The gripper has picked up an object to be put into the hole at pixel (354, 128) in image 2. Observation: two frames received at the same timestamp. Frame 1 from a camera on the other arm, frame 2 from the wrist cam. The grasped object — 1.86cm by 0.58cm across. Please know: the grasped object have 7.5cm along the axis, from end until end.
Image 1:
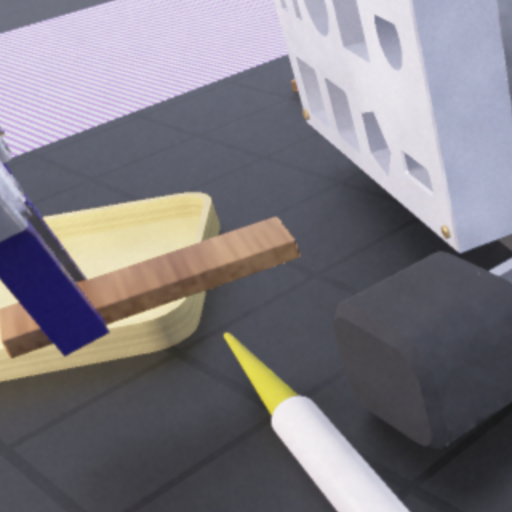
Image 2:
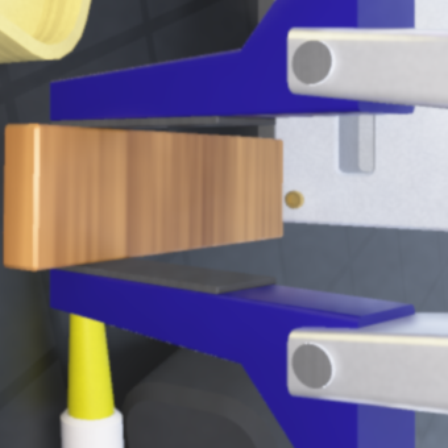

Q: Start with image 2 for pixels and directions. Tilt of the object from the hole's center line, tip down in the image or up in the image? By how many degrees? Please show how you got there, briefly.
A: Tip at (269, 187)
50 mm back along its center line: (126, 192)
If it were straight, that would be at (131, 199)
The difference has a component of 6.6 px up in the image
At about 6.7 px/mm, that's 6.6 / 6.7 = 1.0 mm
Its rear end leans asin(1.0 / 50) = 1° that way, so its tip points down in the image
=> 1 degree down
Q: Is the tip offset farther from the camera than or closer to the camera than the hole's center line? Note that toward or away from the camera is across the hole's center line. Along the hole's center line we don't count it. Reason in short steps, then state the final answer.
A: Image 2: tip at (269, 187), hole at (354, 128)
Image 1: tip at (288, 236), hole at (416, 172)
Let g be the gap along the axis, d the offset away from image 2's camera, and s the offset downward in image 2
s ≈ 12.1 mm
In image 2 it looks 14.4 mm out along the axis: 0.31 g + 0.95 d - 0.08 s = 14.4
In image 1 it looks 40.1 mm out along the axis: 0.95 g + 0.12 d - 0.28 s = 40.1
Solving: g = 45.6 mm, d = 1.3 mm
=> farther
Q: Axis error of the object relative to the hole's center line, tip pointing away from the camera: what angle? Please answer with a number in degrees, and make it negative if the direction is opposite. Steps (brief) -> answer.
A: Tip at (269, 187)
50 mm back along its center line: (126, 192)
If it were straight, that would be at (131, 199)
The difference has a component of 4.2 px farther from the camera
At about 5.77 px/mm, that's 4.2 / 5.77 = 0.7 mm
Its rear end leans asin(0.7 / 50) = 1° that way, so its tip points closer to the camera
=> -1
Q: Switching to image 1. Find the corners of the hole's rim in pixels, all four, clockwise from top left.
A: (401, 151), (427, 171), (432, 194), (406, 173)
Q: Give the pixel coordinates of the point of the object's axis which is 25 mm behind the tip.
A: (201, 266)
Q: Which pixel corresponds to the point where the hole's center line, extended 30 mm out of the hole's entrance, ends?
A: (325, 202)
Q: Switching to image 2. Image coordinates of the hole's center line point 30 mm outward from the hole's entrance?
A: (304, 125)
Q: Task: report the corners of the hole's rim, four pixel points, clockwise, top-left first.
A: (337, 84), (371, 82), (371, 173), (337, 172)
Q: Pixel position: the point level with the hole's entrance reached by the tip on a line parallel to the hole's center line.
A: (350, 181)
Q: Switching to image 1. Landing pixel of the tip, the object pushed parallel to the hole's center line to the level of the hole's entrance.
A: (433, 187)
